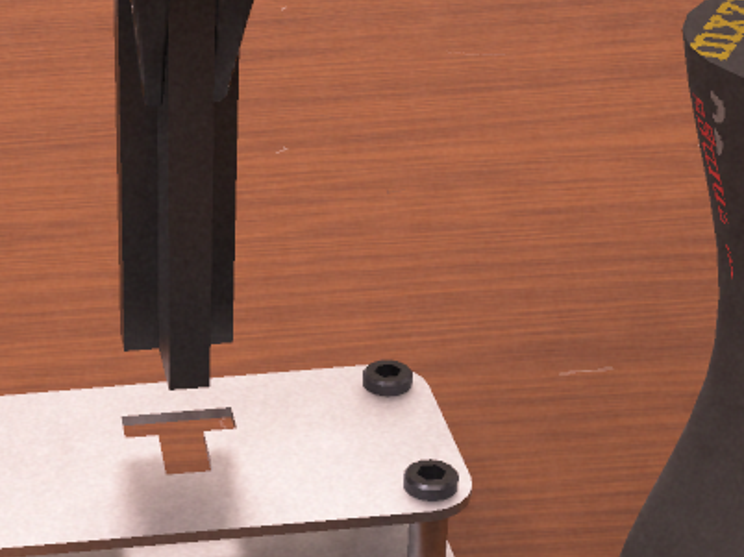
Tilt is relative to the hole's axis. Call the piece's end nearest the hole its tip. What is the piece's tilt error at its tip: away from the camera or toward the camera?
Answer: The tip is off by 3.2° away from the camera.
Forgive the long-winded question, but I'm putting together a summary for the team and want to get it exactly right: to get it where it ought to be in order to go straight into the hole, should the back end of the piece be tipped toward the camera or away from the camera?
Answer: Away
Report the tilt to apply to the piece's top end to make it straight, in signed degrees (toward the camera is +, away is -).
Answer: -3.2°
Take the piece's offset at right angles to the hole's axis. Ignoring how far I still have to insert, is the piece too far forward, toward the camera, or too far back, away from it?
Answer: It's too far forward.
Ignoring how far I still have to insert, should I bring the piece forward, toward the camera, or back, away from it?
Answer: I should bring it back.
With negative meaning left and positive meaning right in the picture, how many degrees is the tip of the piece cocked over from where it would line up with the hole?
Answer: -1.5°
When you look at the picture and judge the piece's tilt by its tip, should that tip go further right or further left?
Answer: The tip should go further right.
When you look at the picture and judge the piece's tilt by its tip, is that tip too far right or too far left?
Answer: The tip is too far left.
